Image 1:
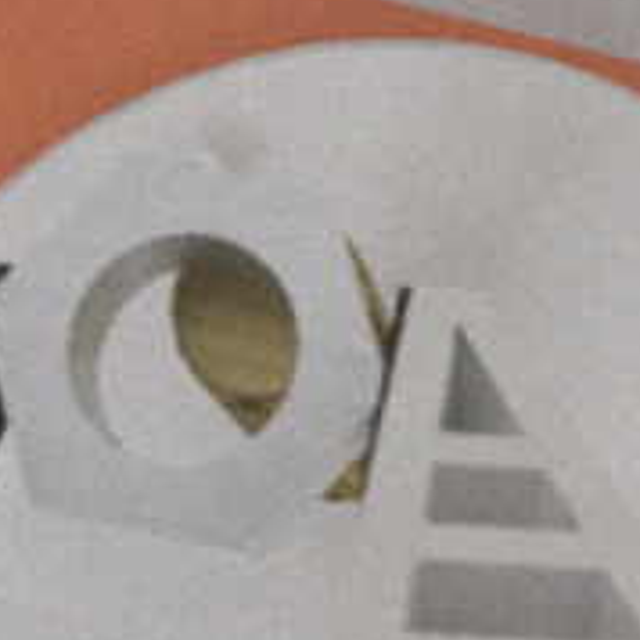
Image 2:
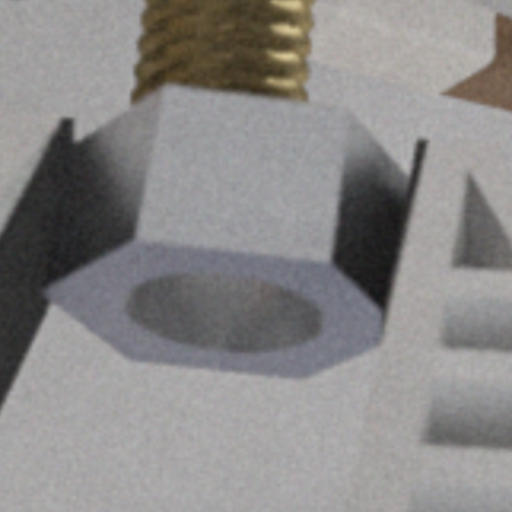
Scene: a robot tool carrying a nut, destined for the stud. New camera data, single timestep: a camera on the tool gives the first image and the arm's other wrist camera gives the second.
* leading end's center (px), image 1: (207, 371)
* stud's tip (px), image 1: (267, 300)
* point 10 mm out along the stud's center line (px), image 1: (235, 250)
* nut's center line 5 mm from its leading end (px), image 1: (193, 357)
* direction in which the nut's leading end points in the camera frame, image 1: [-0.04, 0.31, 0.95]
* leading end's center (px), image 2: (248, 162)
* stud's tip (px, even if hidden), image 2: (212, 174)
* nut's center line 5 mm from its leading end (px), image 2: (234, 250)
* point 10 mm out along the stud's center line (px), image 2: (194, 354)
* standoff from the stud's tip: 1 mm
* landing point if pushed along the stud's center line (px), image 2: (249, 148)
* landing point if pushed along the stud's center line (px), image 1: (209, 375)

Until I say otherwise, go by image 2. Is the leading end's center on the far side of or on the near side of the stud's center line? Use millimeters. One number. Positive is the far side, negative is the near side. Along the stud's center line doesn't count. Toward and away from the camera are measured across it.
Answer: -4

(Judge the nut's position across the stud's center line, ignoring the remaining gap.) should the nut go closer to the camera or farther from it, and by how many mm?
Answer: farther from the camera, 4 mm

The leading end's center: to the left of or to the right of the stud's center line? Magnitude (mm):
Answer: right, 2 mm

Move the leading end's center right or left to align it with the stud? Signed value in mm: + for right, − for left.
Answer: -2

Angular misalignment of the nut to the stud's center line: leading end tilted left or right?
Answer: right

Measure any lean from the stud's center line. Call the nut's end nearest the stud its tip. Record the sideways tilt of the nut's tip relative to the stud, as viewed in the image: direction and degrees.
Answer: Right, 3°

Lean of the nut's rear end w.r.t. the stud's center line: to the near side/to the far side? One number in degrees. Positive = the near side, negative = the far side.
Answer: +3

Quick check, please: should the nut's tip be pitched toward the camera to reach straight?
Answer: Yes

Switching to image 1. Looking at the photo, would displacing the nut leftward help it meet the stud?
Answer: No

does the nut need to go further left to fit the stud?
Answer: no

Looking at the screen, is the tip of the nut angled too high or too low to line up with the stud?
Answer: Too high
